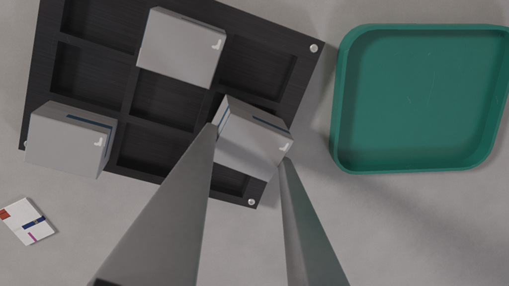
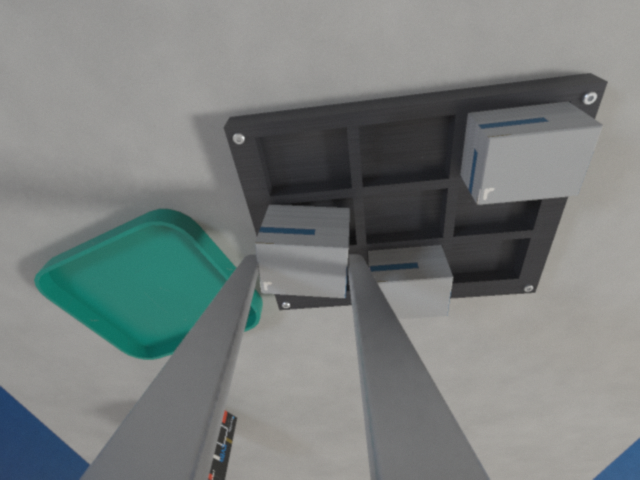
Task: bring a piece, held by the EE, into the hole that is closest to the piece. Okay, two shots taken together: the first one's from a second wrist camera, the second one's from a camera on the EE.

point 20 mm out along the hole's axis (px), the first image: [241, 134]
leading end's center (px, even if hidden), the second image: [309, 230]
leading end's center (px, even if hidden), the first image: [243, 126]
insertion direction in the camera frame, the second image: [0.02, -0.62, 0.78]
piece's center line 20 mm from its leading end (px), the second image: [305, 255]

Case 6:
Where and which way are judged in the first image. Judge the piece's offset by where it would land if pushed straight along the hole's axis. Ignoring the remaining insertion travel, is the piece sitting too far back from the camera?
Yes.
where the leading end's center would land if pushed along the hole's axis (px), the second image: [310, 226]
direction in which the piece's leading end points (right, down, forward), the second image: [0.08, -0.59, 0.80]
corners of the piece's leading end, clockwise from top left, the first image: [226, 94], [281, 119], [260, 156], [206, 134]

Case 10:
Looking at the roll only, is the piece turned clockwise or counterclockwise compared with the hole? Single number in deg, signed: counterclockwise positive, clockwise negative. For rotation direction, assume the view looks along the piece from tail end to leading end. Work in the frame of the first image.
-7

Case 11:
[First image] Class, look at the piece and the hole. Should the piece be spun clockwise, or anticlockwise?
anticlockwise

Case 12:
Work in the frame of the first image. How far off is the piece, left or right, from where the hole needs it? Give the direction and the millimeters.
2.7 mm right

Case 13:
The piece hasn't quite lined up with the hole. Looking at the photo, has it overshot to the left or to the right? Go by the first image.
It has overshot to the right.
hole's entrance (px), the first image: [238, 123]
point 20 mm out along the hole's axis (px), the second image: [314, 251]
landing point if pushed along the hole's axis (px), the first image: [243, 124]

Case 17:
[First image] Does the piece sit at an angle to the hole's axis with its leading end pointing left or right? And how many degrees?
left, 1°

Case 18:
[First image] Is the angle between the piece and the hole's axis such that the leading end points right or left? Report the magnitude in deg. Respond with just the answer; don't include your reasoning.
left, 1°
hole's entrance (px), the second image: [316, 225]
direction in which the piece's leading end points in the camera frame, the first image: [-0.14, -0.44, 0.89]

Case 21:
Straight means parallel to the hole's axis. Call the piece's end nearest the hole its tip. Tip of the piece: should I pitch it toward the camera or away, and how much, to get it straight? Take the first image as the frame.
Away, 4°

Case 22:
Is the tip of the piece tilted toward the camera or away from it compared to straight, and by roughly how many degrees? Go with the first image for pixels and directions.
Toward the camera, 4°
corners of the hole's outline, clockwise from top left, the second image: [271, 205], [352, 197], [357, 245], [283, 251]
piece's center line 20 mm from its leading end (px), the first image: [247, 140]
